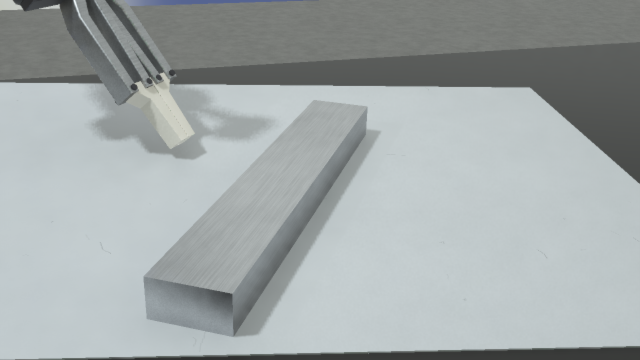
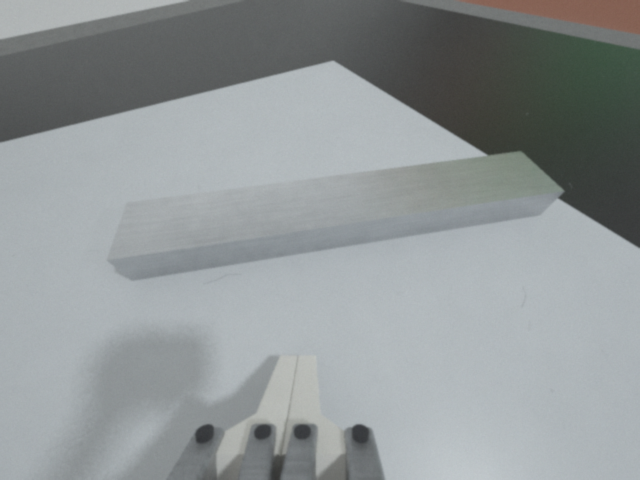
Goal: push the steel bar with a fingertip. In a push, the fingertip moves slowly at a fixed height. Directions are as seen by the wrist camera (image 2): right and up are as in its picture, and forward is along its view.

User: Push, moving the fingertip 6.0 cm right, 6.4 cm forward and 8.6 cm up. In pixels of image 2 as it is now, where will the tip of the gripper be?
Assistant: (394, 196)

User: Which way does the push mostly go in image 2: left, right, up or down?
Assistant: up

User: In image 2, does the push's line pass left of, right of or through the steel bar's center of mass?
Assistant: Right of it

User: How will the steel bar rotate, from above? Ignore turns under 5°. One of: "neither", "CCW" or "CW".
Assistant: CCW
